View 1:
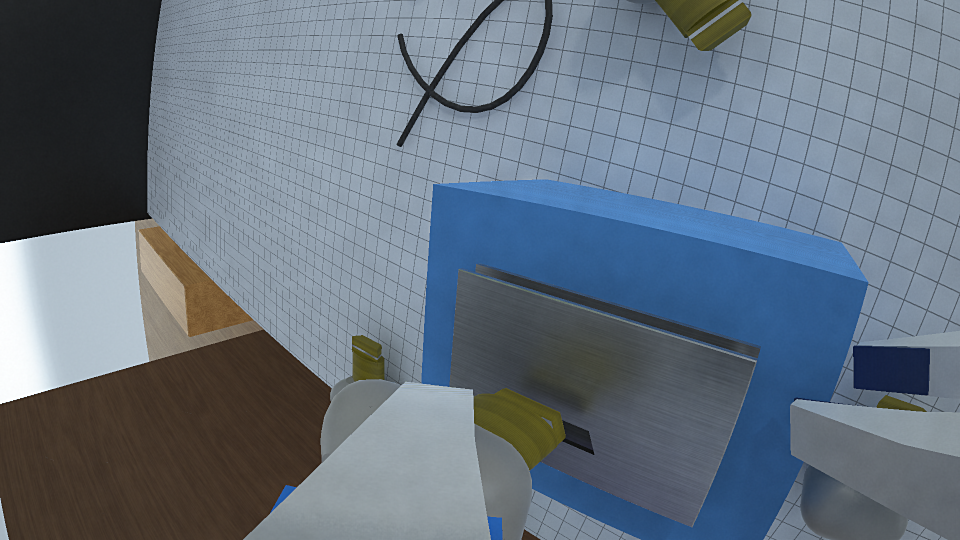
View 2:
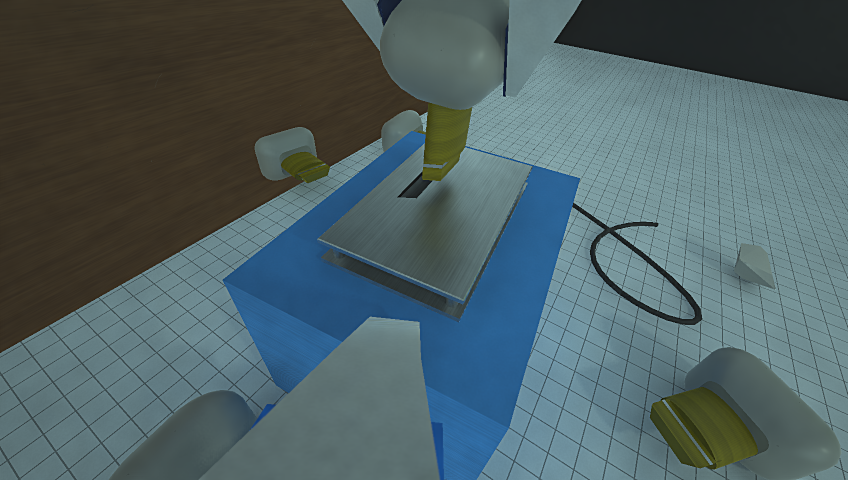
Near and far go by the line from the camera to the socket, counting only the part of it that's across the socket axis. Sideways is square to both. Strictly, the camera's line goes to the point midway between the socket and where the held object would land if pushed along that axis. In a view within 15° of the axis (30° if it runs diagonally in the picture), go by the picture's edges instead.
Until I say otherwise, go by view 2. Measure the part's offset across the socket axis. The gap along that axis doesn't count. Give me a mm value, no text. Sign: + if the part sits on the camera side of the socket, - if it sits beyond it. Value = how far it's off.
-3.9

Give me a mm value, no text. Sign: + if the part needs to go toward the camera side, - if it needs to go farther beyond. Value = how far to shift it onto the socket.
3.9

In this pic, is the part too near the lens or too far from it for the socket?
Too far

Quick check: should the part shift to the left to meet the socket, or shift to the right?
It should shift to the left.

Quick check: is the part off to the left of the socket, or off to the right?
It's off to the right.

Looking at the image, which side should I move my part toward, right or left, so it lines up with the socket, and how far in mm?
Left, 10.5 mm
